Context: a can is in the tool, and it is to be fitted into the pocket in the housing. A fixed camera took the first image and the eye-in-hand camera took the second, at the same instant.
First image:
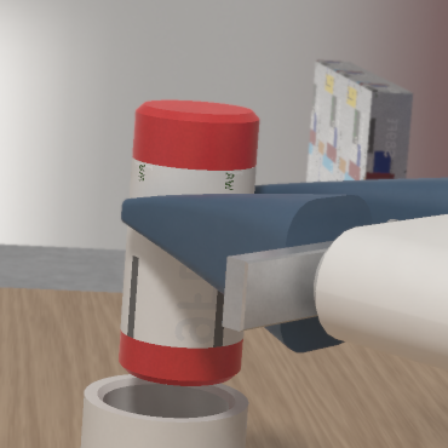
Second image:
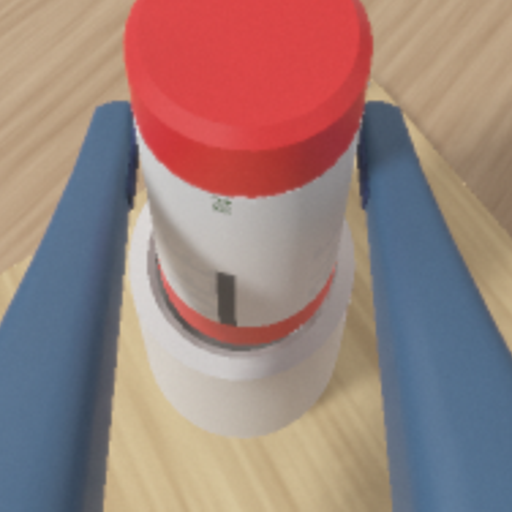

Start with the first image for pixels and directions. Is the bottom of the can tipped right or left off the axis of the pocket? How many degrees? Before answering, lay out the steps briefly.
Bottom at x=179, y=370
50 mm back along its center line: x=192, y=189
If it were straight, that would be at x=192, y=189
The difference has a component of 0.1 px right
At about 3.71 px/mm, that's 0.1 / 3.71 = 0.0 mm
Its top leans asin(0.0 / 50) = 0° that way
So: 0°

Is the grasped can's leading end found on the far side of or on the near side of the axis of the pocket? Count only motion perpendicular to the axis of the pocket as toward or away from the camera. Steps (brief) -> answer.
The first image: bottom at x=179, y=370, pocket at x=166, y=396
The second image: bottom at x=247, y=252, pocket at x=242, y=252
Let g be the gap along the axis, d the offset away from the first image's camera, and s the offset to the right in the first image
s ≈ 3.0 mm
In the first image it looks 7.2 mm out along the axis: 0.96 g + 0.28 d = 7.2
In the second image it looks 1.0 mm across the axis (right is positive): 0.74 d + 0.67 s = 1.0
Solving: g = 7.9 mm, d = -1.4 mm
So: near side

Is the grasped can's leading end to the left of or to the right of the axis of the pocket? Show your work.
Bottom at x=179, y=370, pocket at x=166, y=396
Gap along the axis ≈ 7.9 mm
Pushed straight in, it lands at x=177, y=398
Its miss has a component of 11.0 px right
Scale that way ≈ 3.66 px/mm
Offset = 11.0 / 3.66 = 3.0 mm
So: right
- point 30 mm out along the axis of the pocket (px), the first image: x=174, y=289
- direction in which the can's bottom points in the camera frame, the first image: [-0.07, 0.99, 0.10]
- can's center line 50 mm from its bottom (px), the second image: x=247, y=114
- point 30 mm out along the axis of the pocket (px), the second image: x=241, y=182
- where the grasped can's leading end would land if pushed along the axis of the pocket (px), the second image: x=247, y=268
